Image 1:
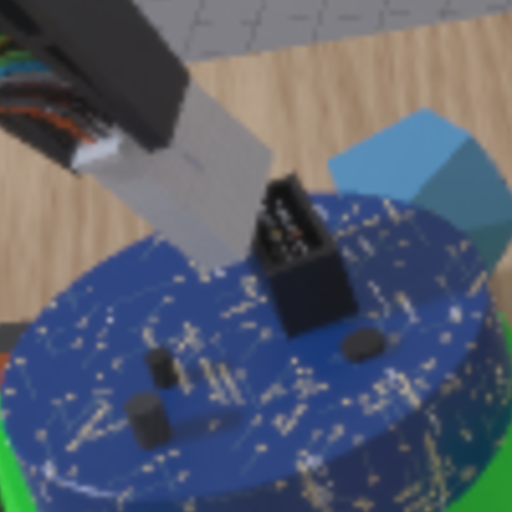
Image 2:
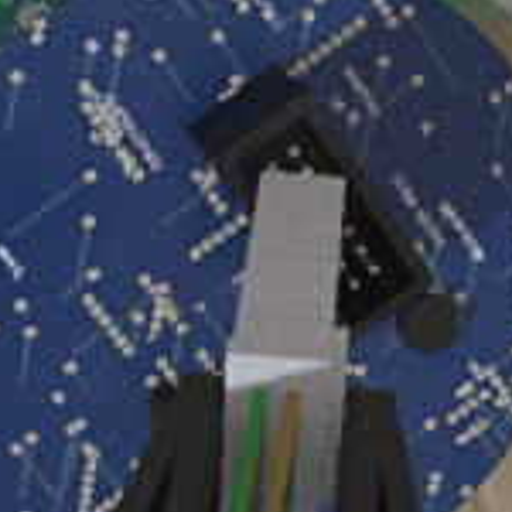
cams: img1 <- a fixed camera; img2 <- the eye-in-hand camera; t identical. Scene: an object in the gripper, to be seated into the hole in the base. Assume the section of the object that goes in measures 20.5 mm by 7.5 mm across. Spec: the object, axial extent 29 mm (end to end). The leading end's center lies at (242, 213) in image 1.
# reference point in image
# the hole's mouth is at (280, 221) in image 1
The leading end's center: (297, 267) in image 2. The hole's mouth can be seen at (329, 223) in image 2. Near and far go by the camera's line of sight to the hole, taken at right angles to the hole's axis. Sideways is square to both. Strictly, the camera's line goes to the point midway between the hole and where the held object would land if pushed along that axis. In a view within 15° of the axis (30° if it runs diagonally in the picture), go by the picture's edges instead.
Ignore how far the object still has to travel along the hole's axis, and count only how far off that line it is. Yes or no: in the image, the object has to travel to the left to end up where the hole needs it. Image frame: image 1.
No
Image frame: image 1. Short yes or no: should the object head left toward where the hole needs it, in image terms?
No
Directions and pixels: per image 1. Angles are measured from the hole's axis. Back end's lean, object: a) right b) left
b
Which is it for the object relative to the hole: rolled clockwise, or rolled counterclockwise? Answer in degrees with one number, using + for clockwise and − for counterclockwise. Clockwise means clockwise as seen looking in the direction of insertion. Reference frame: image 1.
35
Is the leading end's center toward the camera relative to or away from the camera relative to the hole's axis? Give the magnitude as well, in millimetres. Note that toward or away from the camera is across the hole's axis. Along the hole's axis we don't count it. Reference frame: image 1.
toward, 0.5 mm
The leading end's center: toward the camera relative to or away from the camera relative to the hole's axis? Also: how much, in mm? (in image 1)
toward, 0.5 mm
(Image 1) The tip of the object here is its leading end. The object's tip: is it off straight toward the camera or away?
Away, by 4°.
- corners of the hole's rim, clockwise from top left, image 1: (236, 197), (287, 179), (325, 245), (273, 265)
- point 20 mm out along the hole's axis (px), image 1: (245, 115)
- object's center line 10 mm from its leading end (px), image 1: (199, 176)
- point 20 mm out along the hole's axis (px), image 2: (397, 292)
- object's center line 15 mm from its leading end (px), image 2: (285, 362)
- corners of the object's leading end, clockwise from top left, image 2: (262, 169), (345, 175), (331, 358), (253, 352)
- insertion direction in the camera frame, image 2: [-0.23, -0.30, 0.93]
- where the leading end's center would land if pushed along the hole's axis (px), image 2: (286, 254)
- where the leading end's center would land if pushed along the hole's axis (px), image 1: (248, 233)
